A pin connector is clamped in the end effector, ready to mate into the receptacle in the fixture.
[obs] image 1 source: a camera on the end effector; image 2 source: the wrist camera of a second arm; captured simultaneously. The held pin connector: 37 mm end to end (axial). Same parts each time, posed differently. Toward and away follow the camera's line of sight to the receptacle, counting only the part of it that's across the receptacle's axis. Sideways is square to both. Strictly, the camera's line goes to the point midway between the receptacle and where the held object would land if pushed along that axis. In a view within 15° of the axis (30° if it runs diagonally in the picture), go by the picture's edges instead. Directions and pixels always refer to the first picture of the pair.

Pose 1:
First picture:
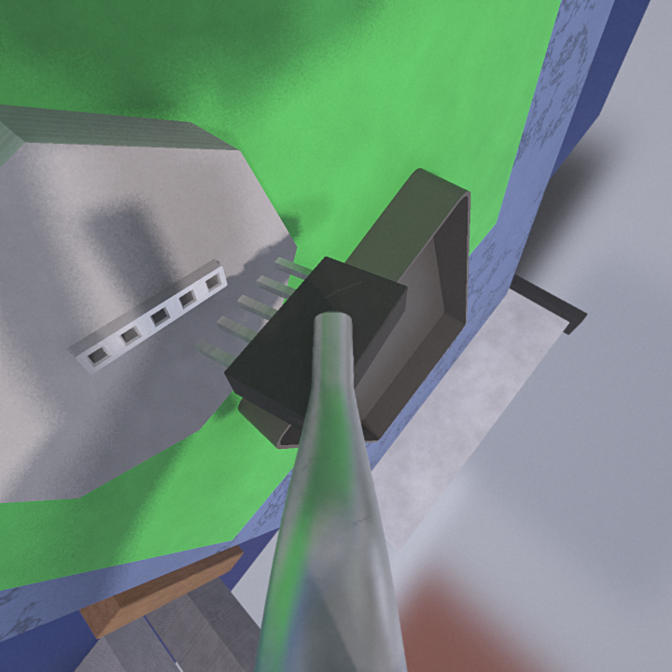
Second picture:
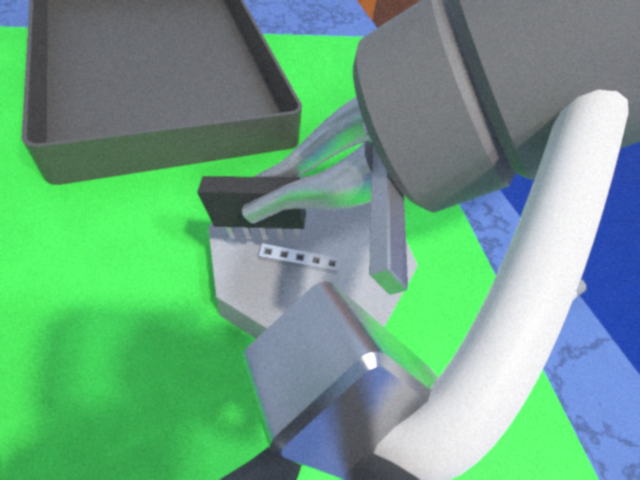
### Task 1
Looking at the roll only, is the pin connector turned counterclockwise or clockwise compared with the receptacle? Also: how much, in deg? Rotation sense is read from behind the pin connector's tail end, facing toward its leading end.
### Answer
Counterclockwise, 3°
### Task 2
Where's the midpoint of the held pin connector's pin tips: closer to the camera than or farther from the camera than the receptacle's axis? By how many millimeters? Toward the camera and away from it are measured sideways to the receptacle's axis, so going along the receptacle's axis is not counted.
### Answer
Farther, 6.8 mm
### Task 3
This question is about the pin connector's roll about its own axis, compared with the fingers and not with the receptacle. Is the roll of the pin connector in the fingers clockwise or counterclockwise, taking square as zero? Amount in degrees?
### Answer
0°
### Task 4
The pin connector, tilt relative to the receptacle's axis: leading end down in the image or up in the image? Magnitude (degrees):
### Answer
Down, 12°
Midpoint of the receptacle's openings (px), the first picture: [160, 316]
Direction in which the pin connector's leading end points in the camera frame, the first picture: [-0.86, -0.38, 0.35]
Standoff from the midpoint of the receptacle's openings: 9.1 mm

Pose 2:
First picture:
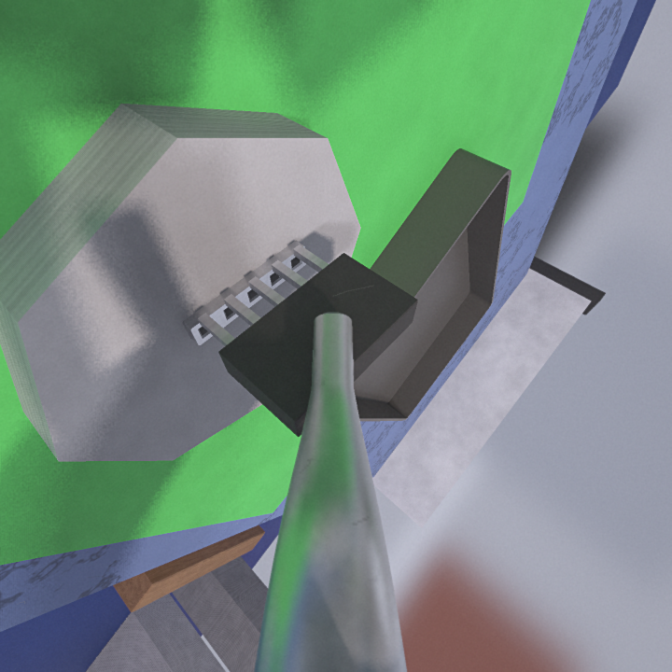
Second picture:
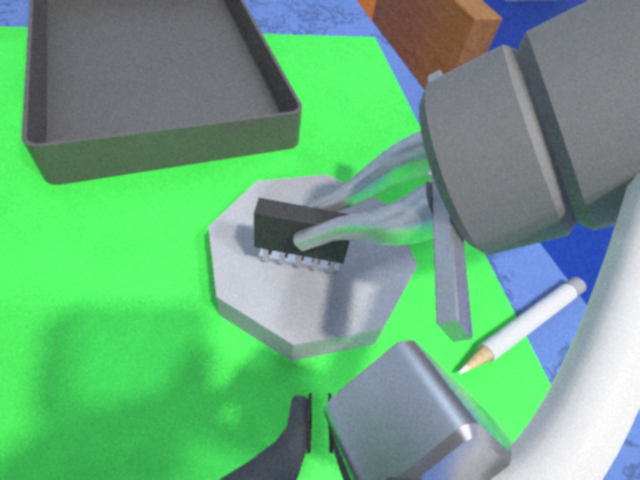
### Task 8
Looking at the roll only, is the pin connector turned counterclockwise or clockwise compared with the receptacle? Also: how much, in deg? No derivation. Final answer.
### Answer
0°
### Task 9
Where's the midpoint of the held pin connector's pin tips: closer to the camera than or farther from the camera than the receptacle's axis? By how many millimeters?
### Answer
Closer, 4.4 mm
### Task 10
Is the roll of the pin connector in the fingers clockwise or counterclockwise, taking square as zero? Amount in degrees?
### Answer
0°
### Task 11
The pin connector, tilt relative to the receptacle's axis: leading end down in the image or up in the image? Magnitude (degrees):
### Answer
0°
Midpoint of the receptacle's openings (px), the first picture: [254, 293]
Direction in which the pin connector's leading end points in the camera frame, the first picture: [-0.74, -0.55, 0.38]
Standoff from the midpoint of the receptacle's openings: 0.5 mm

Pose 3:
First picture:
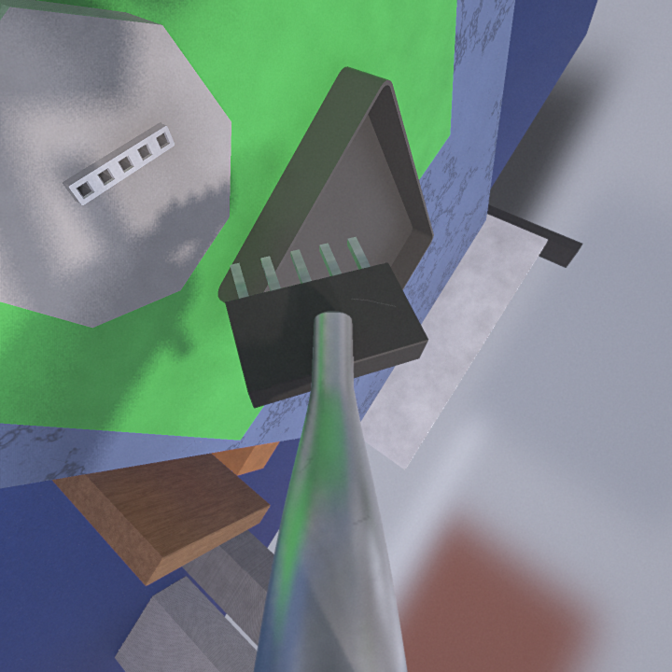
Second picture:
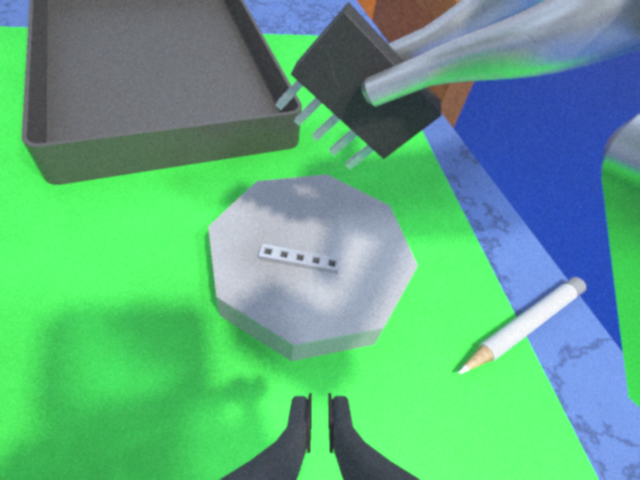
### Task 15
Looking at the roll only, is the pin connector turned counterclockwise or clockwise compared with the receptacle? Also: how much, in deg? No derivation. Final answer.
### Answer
Clockwise, 4°
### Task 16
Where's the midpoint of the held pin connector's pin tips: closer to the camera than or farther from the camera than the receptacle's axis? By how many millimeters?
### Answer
Closer, 2.0 mm
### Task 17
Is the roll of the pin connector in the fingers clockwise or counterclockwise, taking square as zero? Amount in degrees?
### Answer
Clockwise, 1°
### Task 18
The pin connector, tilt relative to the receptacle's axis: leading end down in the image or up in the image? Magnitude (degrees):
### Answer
Up, 30°
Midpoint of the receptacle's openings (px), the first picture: [126, 164]
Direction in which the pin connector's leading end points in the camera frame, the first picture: [-0.33, -0.82, 0.46]
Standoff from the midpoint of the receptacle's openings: 75.0 mm

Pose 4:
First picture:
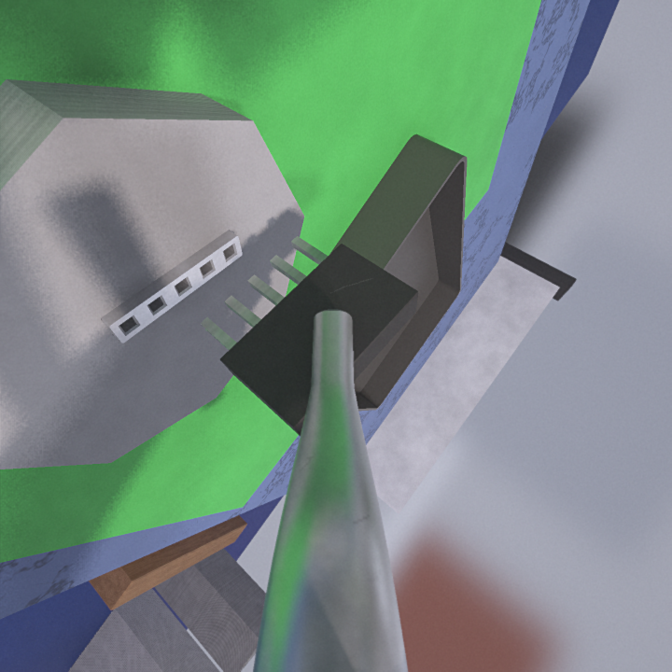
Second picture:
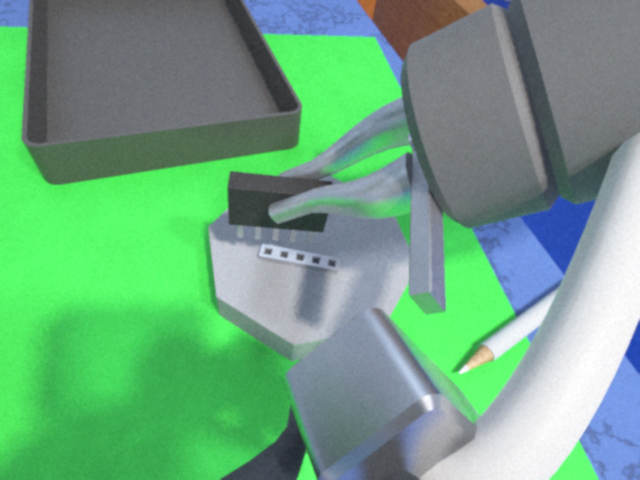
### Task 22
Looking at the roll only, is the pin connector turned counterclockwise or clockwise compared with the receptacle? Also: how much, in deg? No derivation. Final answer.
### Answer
Counterclockwise, 9°
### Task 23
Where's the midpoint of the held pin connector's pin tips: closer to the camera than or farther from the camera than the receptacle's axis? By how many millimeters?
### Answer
Farther, 4.2 mm
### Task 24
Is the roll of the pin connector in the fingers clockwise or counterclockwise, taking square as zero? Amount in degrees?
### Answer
Counterclockwise, 9°
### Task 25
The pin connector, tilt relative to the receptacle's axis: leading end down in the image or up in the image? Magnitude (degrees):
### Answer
Up, 2°
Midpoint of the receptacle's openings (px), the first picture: [183, 286]
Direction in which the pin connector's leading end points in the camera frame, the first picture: [-0.74, -0.55, 0.38]
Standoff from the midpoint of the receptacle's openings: 12.3 mm

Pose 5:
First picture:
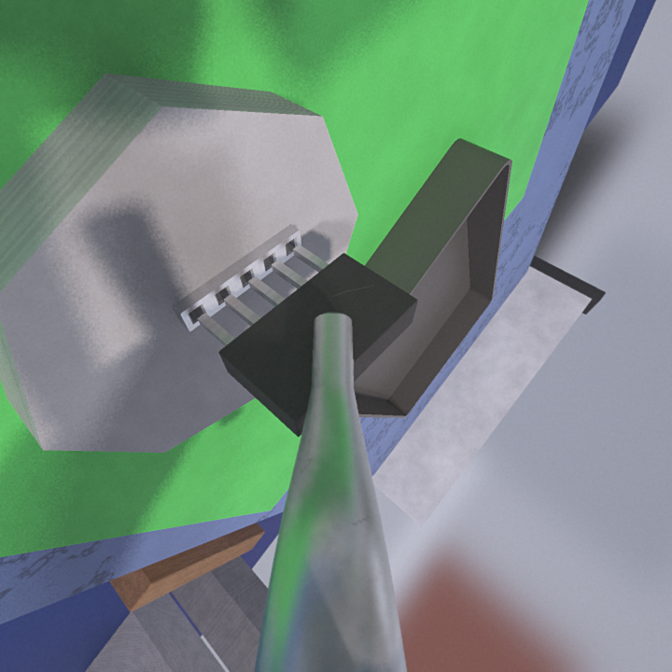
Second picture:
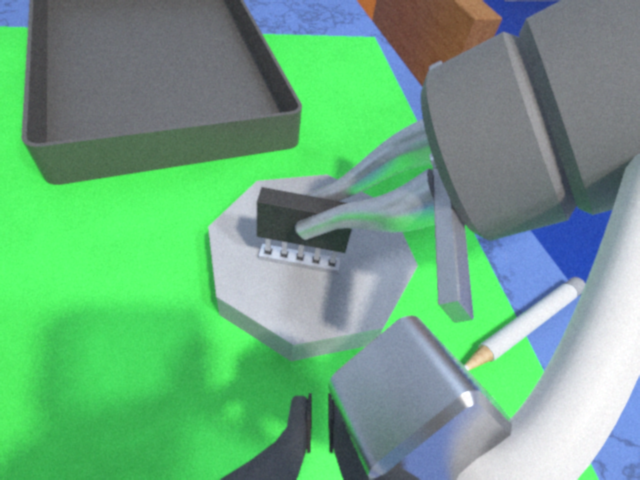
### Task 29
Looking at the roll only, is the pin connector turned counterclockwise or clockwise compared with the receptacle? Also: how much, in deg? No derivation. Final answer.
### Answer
0°
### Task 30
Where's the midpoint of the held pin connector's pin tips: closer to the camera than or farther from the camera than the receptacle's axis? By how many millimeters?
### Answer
0.0 mm
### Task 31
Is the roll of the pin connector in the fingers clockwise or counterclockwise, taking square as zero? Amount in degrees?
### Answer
0°
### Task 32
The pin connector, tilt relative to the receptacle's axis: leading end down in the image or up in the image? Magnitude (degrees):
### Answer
0°
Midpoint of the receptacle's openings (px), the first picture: [247, 278]
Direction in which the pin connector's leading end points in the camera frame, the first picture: [-0.74, -0.55, 0.38]
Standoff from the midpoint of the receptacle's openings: 2.0 mm
